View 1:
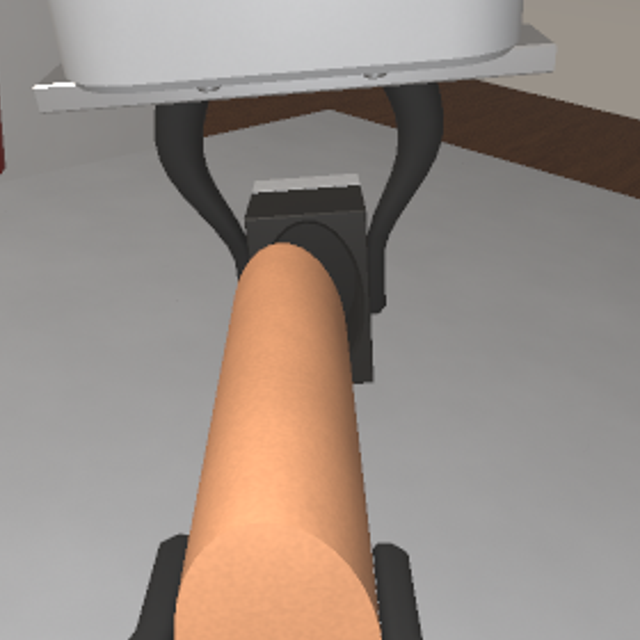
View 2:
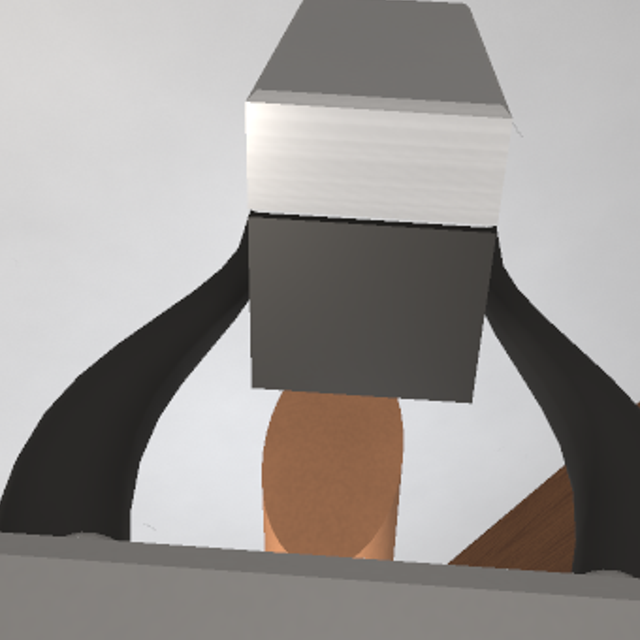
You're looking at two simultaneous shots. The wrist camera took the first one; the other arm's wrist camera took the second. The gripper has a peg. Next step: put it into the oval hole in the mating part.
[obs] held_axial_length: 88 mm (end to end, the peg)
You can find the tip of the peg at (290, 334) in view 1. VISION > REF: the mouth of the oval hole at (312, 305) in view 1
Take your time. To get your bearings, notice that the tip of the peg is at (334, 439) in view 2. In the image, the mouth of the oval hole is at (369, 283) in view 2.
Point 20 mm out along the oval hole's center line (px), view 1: (312, 336)
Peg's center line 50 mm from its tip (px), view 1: (286, 470)
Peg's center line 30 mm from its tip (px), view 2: (331, 544)
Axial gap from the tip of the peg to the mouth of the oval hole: 30 mm
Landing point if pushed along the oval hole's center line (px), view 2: (340, 302)
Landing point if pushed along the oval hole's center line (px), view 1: (293, 287)

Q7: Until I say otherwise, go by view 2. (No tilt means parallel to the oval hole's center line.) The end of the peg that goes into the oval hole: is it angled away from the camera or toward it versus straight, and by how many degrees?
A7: Toward the camera, 3°

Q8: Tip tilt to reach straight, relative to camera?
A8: 3° away from the camera.

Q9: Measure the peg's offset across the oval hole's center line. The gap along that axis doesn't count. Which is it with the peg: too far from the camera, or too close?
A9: Too close to the camera, 5 mm.

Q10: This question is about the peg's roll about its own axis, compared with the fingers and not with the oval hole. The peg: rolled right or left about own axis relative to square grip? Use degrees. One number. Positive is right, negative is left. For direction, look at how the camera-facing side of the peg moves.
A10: -9

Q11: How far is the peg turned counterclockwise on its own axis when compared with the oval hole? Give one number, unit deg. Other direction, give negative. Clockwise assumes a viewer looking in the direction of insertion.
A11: 1

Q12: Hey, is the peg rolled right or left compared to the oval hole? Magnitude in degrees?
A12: Left, 1°

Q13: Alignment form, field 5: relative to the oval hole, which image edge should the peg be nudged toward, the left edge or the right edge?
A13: Right edge
